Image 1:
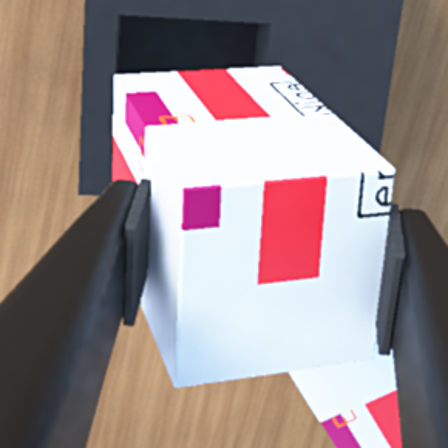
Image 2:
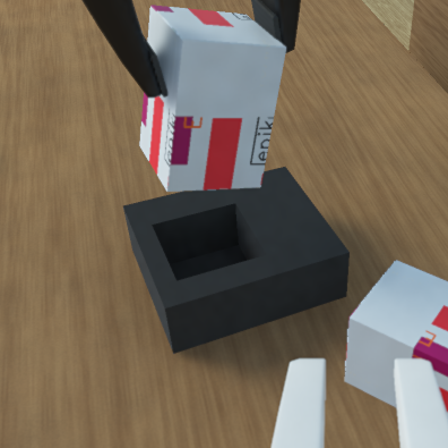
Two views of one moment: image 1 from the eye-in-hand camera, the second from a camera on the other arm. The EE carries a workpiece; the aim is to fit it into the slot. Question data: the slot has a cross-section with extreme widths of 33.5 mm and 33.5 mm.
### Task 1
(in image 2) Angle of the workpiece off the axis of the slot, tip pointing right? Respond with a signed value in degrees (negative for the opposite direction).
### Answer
-12.4
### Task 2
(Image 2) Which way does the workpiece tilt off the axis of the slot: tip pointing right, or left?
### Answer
Left
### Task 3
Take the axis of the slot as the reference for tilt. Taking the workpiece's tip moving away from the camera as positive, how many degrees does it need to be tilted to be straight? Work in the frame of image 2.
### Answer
7.1°
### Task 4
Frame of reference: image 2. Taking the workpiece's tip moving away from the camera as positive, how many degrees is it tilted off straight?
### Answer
-7.1°
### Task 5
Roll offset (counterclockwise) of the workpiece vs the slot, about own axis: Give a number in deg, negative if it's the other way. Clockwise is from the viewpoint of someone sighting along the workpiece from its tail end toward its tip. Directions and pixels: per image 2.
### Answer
1.3
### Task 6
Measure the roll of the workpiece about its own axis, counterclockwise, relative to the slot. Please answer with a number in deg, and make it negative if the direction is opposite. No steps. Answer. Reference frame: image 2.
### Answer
1.3
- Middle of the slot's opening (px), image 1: (189, 90)
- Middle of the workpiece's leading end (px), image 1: (195, 149)
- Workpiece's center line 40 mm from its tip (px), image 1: (265, 251)
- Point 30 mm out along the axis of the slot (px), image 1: (193, 151)
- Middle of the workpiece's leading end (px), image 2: (199, 167)
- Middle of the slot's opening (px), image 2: (208, 239)
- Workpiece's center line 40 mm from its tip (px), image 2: (214, 52)
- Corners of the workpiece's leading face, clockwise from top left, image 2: (139, 146), (226, 145), (260, 188), (167, 192)
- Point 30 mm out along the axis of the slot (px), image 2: (200, 173)
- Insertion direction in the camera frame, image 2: [-0.04, 0.75, 0.66]
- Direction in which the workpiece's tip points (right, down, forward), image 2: [-0.22, 0.83, 0.51]
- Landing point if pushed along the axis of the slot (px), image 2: (207, 237)
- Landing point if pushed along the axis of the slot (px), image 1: (190, 85)
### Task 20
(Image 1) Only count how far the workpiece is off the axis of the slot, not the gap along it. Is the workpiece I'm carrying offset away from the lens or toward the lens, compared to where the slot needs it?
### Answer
It's offset toward the lens.
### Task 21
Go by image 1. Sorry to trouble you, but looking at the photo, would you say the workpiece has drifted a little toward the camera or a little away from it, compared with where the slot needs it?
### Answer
toward
